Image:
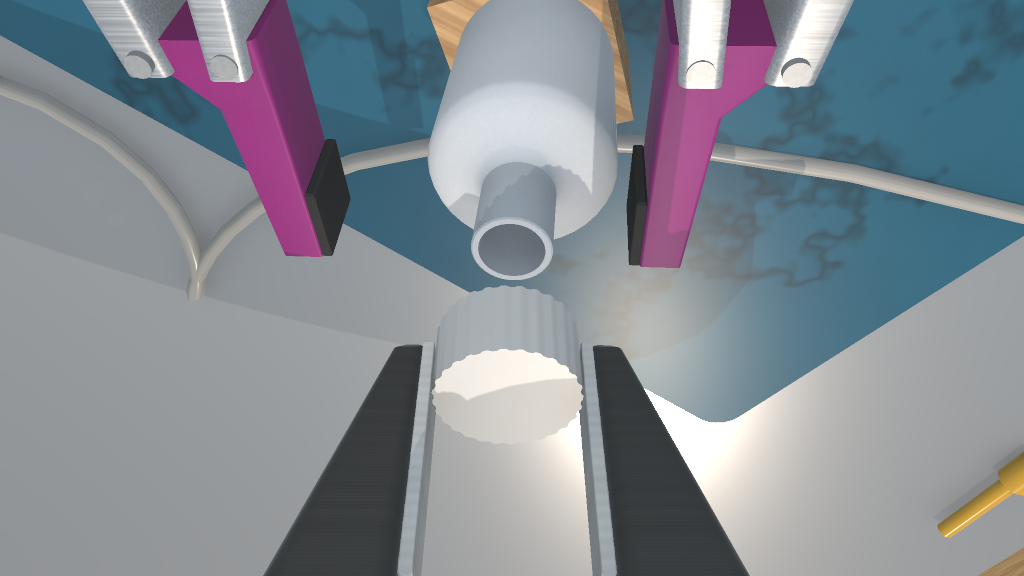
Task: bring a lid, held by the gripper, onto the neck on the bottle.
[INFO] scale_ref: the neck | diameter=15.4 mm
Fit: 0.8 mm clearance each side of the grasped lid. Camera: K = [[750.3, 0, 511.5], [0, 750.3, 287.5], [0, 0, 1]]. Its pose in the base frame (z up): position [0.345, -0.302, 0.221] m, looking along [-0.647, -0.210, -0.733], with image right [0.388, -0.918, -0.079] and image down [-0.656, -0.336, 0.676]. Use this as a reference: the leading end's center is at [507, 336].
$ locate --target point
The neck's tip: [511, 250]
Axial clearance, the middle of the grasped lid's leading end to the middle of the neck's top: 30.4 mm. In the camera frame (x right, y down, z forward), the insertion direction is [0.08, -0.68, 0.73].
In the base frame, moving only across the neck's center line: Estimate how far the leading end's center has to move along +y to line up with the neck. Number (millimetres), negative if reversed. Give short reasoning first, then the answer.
Move right ≈ -1.1 mm, along [0.31, -0.95, 0.00]
Move to the far side ≈ 9.0 mm, along [-0.95, -0.31, 0.00]
y: -1.1 × -0.95 + 9.0 × -0.31 = -1.7 mm
Answer: -1.7
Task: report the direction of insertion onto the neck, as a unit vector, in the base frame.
[0.00, 0.00, -1.00]
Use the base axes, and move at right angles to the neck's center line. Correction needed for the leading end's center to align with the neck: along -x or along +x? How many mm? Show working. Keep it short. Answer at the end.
Move right ≈ -1.1 mm, along [0.31, -0.95, 0.00]
Move to the far side ≈ 9.0 mm, along [-0.95, -0.31, 0.00]
x: -1.1 × 0.31 + 9.0 × -0.95 = -8.9 mm
Answer: -x, 8.9 mm
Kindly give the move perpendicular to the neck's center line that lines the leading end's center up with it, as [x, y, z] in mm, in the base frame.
[-8.9, -1.8, 0.0]
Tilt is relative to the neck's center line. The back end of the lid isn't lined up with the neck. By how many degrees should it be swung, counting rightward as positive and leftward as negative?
-5°
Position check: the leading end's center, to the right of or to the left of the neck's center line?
Right
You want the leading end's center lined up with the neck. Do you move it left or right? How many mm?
Left, 1.1 mm
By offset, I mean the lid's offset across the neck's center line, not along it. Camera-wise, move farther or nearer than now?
Farther
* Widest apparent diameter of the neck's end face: 82 px
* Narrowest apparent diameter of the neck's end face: 63 px
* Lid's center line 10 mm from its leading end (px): [507, 389]
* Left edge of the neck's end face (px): [470, 245]
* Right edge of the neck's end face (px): [552, 255]
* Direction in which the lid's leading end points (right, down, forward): [0.00, -0.69, 0.73]
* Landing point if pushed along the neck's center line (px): [522, 212]
